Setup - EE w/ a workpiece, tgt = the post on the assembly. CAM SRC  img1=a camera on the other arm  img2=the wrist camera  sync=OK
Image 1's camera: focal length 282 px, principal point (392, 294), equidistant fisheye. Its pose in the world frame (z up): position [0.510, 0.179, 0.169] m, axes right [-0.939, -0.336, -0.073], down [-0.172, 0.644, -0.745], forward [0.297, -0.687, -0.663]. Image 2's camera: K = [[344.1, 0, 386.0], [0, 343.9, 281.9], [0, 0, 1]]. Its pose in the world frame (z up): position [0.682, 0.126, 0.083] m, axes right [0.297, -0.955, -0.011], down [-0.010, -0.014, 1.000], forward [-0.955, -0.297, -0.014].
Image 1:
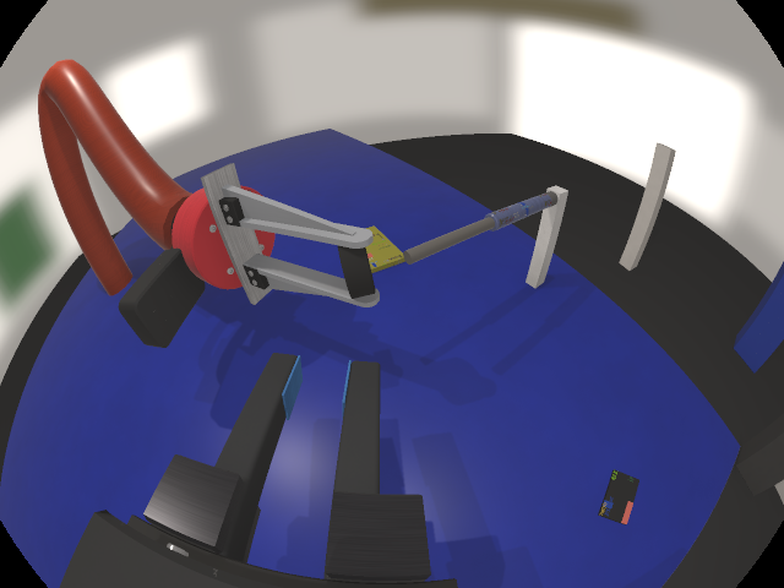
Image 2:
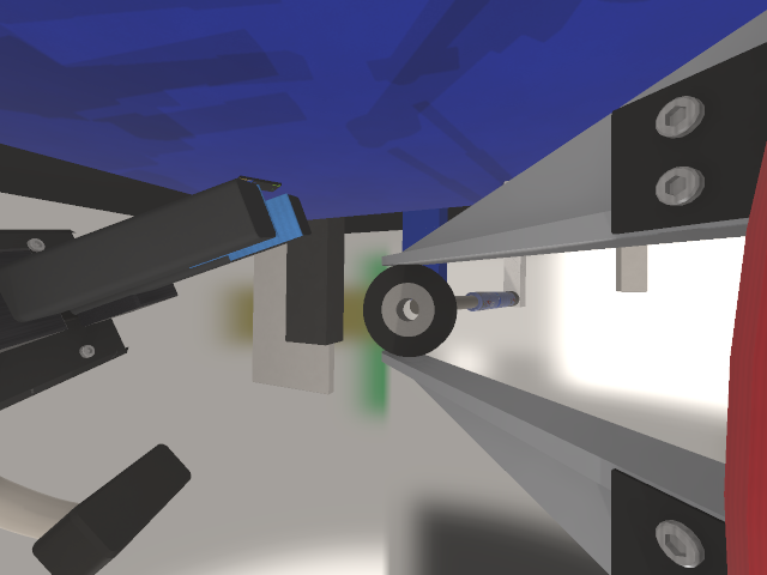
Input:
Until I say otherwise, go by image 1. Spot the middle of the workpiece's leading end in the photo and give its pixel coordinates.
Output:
(368, 262)
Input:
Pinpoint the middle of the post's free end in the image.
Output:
(407, 257)
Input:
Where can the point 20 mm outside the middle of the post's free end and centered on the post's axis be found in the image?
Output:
(372, 273)
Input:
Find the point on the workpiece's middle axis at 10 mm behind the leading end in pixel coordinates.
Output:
(348, 266)
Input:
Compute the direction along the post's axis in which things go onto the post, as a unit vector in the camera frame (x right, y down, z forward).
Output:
[0.84, -0.41, 0.37]
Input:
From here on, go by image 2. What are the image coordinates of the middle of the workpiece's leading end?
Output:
(413, 309)
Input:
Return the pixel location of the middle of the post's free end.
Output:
(416, 306)
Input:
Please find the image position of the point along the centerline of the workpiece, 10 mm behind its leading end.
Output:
(408, 309)
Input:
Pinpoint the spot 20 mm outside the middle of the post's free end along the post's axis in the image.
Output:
(390, 308)
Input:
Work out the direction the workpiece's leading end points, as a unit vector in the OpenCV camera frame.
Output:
[0.25, 0.07, 0.97]
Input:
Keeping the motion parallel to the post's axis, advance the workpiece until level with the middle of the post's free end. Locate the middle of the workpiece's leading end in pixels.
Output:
(435, 307)
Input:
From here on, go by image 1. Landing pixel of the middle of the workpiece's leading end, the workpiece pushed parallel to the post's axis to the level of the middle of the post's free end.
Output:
(397, 249)
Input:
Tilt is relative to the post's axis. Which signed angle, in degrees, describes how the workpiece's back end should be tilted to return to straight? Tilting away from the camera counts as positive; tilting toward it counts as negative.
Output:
-19°
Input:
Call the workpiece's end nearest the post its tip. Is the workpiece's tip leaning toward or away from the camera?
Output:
It's leaning toward the camera.
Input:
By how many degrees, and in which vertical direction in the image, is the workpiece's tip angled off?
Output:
10° down
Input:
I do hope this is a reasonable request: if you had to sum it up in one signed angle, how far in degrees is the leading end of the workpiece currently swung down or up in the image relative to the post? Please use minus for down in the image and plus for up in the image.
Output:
-10°
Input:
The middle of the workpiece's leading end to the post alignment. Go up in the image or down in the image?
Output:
Down
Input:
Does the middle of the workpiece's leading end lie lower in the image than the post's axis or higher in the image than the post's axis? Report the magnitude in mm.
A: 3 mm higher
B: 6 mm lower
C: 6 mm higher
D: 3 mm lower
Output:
C
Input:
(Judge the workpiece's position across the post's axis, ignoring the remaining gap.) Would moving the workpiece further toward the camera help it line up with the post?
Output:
Yes
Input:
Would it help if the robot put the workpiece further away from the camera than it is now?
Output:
No
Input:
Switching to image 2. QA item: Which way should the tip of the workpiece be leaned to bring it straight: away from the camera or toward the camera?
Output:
The tip should be leaned 21° toward the camera.
